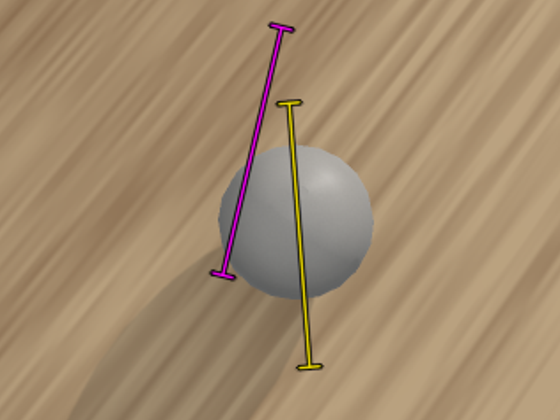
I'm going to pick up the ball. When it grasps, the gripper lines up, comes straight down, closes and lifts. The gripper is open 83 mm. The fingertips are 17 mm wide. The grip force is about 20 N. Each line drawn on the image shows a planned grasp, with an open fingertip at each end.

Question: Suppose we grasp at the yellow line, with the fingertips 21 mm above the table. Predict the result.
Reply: It's held firmly, and lifts cleanly.
